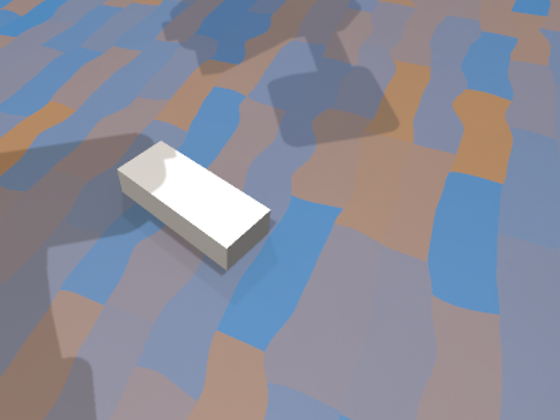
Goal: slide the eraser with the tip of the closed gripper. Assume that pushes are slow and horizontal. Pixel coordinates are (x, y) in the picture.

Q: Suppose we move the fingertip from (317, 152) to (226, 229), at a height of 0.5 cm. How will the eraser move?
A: It slides, and turns clockwise by about 30° (seen from above).
